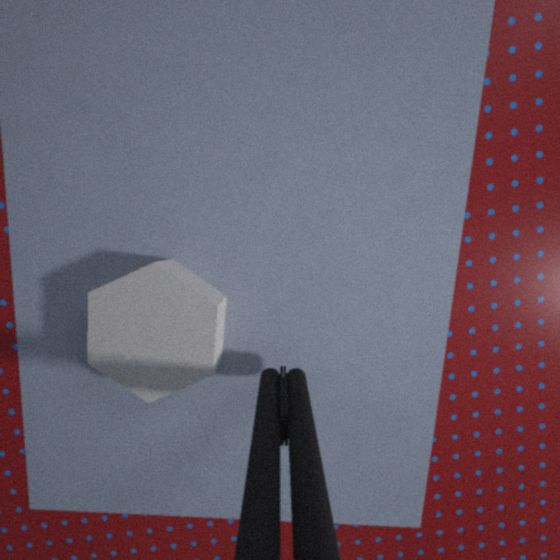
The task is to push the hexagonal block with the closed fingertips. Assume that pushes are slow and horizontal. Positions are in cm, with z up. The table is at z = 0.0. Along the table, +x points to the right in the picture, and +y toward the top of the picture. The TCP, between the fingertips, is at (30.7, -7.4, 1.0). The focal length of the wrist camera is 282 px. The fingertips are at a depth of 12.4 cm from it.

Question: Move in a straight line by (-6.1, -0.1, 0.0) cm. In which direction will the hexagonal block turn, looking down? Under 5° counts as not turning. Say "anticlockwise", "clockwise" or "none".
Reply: clockwise
